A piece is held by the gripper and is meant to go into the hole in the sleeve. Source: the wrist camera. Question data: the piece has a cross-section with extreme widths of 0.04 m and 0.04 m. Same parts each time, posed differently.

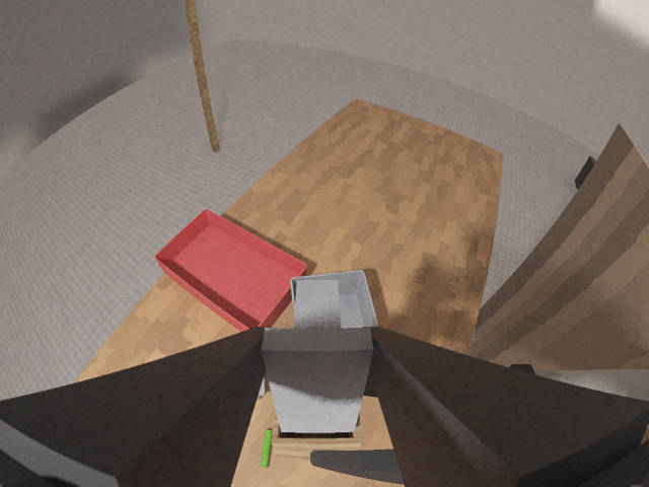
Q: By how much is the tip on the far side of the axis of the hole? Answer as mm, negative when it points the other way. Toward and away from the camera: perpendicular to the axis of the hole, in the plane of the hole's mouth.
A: 0.5

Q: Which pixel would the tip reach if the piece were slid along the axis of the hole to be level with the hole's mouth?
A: [317, 405]

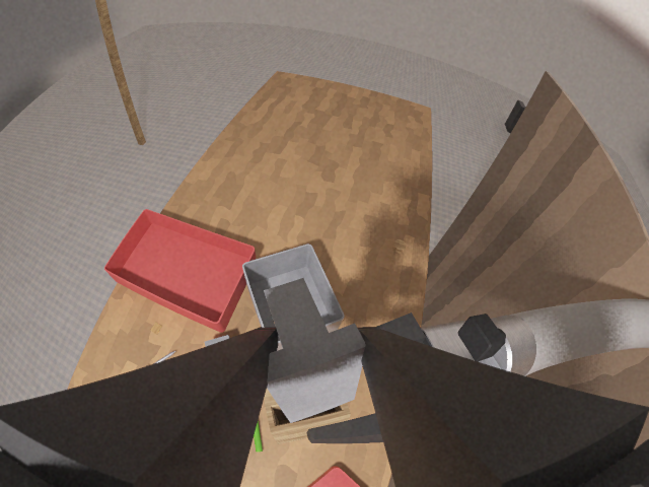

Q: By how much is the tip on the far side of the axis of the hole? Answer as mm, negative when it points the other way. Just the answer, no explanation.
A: -2.0

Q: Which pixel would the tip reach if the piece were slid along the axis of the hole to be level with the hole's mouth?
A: [311, 390]

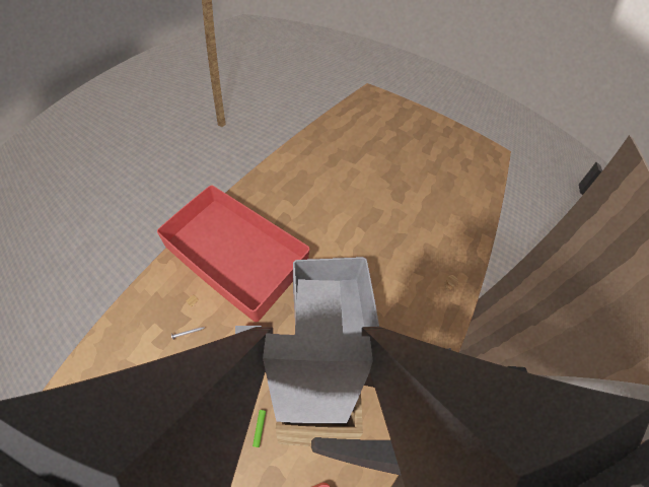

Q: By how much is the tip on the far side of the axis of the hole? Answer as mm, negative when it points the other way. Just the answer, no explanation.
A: -1.1

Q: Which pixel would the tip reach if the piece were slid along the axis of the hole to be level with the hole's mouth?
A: [311, 395]

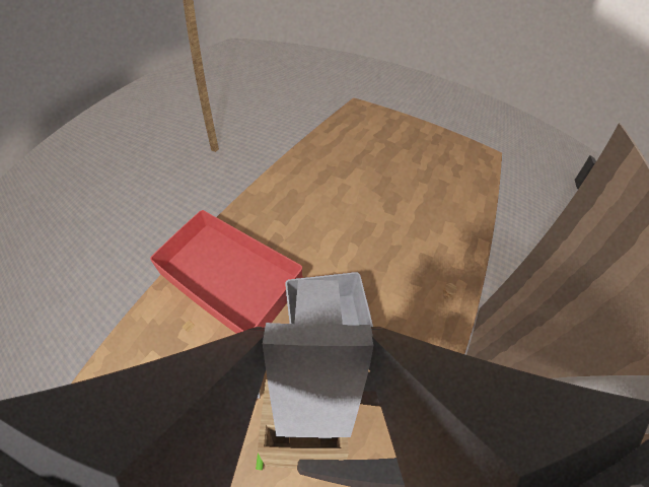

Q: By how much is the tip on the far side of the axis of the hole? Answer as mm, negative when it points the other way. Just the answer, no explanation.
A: 2.0

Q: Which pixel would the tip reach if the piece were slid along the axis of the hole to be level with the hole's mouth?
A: [313, 411]
